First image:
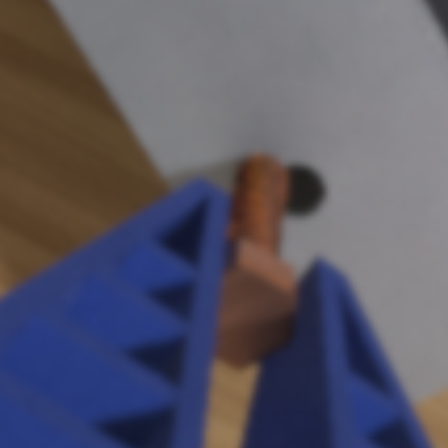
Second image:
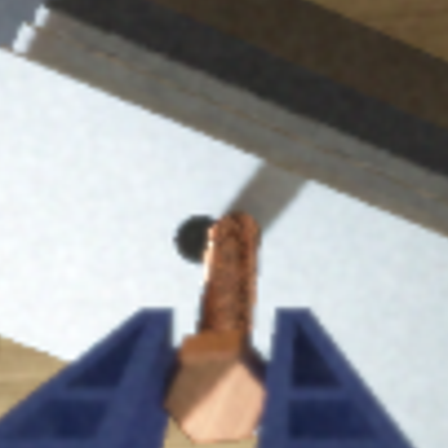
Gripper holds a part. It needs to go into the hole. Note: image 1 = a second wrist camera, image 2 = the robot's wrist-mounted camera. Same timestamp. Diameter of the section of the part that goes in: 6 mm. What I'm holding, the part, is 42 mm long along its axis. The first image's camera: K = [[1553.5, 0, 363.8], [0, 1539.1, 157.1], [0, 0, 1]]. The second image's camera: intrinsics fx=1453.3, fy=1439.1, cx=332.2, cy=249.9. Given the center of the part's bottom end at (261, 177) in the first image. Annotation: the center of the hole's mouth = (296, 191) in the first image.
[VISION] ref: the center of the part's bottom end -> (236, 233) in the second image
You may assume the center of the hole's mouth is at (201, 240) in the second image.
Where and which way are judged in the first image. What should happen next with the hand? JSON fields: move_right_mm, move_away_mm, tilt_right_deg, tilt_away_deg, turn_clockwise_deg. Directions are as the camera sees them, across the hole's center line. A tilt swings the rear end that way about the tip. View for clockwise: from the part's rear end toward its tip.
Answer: {"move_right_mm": 4.1, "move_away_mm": 1.1, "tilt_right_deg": 0, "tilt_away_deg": 2, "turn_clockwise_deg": 0}

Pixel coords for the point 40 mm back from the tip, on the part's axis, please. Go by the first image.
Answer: (240, 308)

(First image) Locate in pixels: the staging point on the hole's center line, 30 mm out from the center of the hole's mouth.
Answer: (285, 295)

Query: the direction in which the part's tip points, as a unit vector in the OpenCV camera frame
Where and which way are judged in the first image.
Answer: [-0.02, -0.27, 0.96]

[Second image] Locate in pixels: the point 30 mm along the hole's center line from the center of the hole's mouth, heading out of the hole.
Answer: (177, 341)

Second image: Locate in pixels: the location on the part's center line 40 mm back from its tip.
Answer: (217, 390)

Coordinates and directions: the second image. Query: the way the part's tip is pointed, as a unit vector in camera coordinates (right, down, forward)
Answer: [-0.02, -0.38, 0.93]

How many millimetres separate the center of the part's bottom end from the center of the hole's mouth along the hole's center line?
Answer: 0.2 mm

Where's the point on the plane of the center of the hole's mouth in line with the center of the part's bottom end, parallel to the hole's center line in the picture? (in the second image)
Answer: (236, 232)

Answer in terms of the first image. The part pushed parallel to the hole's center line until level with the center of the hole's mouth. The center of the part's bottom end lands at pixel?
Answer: (261, 177)
